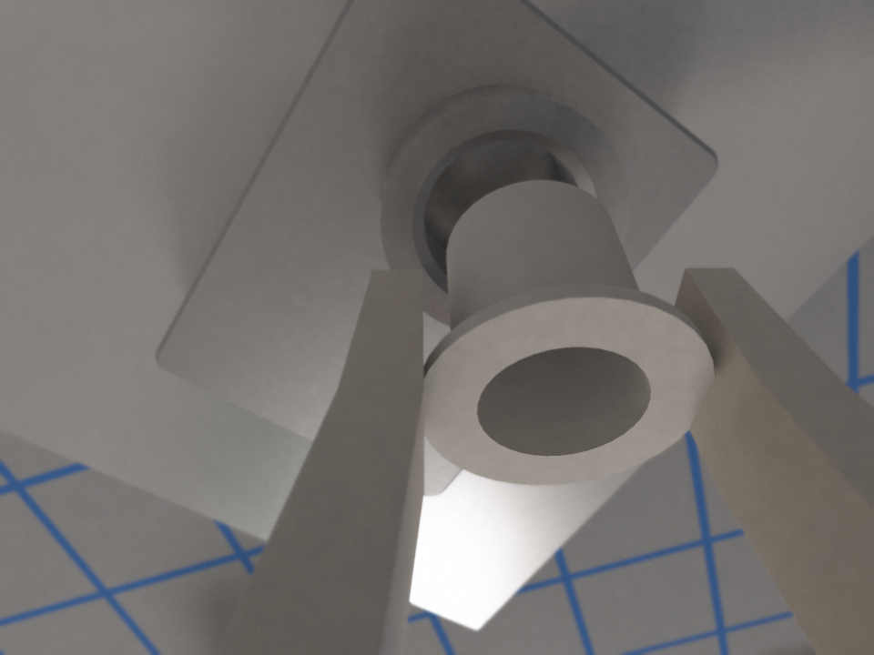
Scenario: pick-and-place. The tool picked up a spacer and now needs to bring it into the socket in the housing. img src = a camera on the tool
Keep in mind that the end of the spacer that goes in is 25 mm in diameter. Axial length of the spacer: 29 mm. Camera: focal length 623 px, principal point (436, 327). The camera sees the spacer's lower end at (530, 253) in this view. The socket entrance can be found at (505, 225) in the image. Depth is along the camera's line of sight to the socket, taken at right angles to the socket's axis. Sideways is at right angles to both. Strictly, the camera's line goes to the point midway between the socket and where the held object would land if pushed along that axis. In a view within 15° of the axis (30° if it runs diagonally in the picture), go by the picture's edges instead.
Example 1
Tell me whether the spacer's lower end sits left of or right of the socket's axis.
Right
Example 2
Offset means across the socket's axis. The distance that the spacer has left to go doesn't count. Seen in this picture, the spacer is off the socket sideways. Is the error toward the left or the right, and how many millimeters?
Toward the right, 1.4 mm
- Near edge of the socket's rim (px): (468, 153)
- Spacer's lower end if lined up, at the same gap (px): (519, 253)
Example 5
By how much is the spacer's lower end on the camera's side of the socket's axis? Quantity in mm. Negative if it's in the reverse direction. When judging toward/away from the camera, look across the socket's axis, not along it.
-0.8
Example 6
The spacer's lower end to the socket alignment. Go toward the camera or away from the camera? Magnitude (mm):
Toward, 0.8 mm
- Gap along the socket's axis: 13.5 mm
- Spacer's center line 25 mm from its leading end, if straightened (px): (571, 331)
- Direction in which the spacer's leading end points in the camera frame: [-0.02, -0.70, 0.72]
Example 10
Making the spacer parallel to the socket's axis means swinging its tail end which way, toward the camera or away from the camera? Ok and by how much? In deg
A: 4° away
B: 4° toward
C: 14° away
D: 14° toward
D
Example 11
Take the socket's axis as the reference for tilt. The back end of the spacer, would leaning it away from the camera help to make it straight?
No
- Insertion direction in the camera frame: [-0.05, -0.45, 0.89]
